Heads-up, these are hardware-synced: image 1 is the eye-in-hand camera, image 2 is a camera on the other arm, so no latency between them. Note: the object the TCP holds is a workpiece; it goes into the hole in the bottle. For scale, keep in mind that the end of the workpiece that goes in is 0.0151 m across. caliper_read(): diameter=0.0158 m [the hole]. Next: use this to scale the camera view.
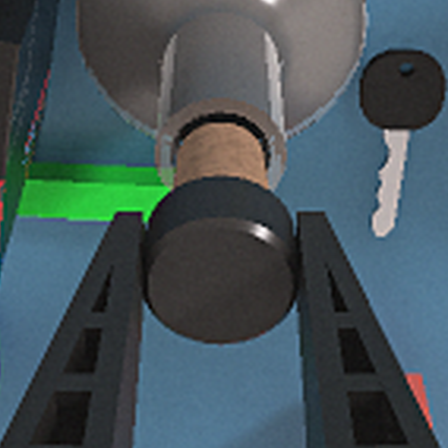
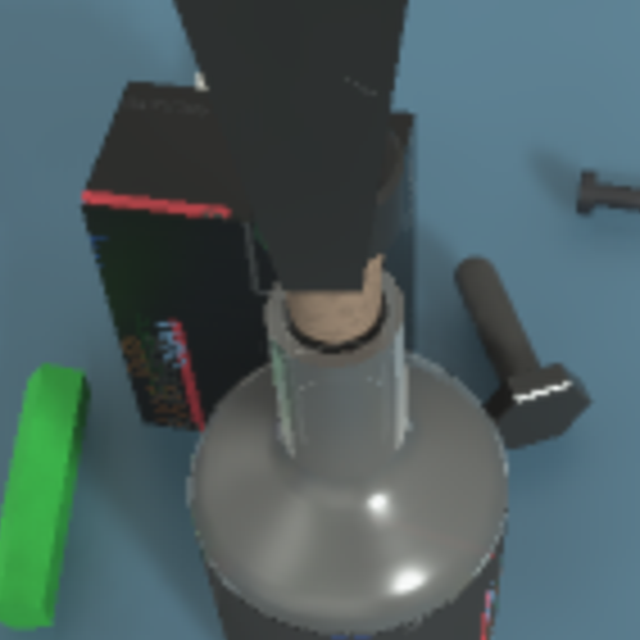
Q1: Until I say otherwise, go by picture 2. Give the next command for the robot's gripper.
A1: It's lined up and straight, so slide it straight in.
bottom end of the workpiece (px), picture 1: [220, 160]
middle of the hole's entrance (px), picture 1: [220, 156]
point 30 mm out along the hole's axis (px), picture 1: [220, 267]
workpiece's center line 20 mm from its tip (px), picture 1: [220, 231]
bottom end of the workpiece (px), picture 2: [334, 305]
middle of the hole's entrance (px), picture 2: [335, 309]
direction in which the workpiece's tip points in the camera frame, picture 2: [-0.02, 0.46, 0.89]
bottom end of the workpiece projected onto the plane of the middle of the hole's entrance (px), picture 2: [335, 310]
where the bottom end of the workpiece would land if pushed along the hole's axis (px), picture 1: [220, 156]
